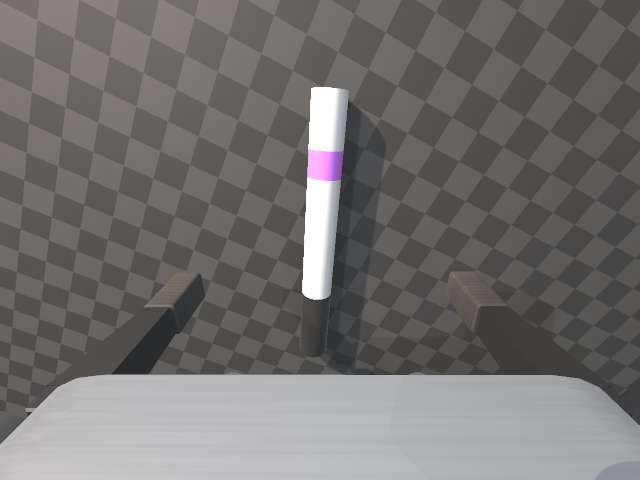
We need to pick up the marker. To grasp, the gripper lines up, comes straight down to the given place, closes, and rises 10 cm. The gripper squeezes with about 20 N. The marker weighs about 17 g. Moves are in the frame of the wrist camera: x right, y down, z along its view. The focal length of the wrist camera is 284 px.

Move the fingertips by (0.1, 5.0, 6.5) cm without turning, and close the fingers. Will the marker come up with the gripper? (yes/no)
yes

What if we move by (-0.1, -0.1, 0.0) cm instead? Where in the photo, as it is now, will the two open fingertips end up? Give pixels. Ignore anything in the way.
(202, 283) and (445, 282)

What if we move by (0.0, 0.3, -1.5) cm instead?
(185, 302) and (467, 301)
